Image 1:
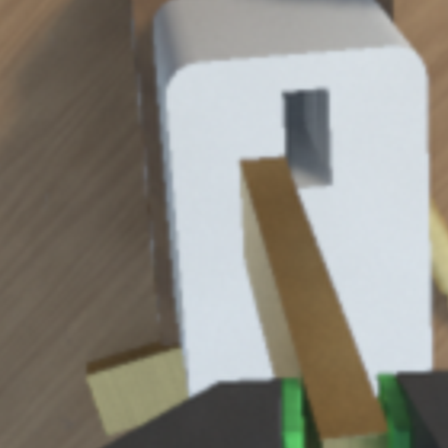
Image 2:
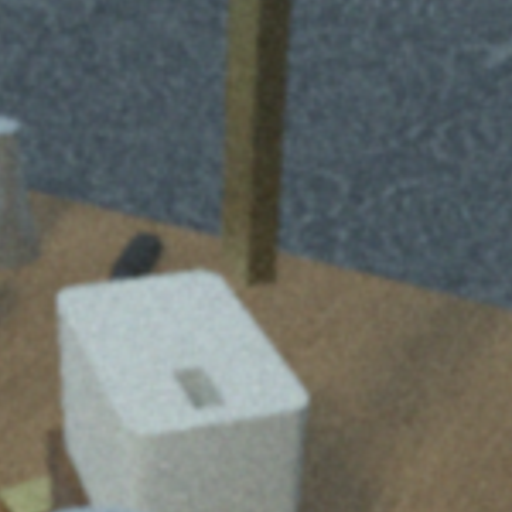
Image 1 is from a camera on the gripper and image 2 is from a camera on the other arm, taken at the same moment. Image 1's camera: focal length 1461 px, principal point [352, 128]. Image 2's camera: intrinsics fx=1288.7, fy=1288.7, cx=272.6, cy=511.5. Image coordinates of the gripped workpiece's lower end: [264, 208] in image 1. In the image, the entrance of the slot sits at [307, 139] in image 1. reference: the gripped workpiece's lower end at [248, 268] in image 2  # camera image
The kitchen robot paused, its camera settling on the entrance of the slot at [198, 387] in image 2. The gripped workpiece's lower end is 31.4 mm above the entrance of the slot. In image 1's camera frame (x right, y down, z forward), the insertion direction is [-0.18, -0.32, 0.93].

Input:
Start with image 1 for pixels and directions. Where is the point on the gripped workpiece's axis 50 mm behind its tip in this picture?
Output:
[309, 355]
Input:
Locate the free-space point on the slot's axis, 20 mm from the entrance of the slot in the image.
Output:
[324, 177]
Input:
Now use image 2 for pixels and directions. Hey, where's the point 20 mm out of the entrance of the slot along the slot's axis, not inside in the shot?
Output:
[200, 317]
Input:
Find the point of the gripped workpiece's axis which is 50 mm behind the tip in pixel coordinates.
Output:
[256, 57]
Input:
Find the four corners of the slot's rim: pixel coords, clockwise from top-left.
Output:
[170, 371], [202, 366], [227, 405], [194, 410]
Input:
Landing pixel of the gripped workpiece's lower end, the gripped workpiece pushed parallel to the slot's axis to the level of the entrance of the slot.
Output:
[243, 380]
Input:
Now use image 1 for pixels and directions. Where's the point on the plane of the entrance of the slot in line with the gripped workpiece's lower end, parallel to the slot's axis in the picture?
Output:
[243, 144]
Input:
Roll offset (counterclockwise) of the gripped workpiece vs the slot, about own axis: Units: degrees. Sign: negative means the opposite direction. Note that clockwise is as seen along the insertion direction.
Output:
-1
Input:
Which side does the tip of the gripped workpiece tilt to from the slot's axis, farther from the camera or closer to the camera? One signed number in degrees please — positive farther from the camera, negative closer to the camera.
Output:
-1
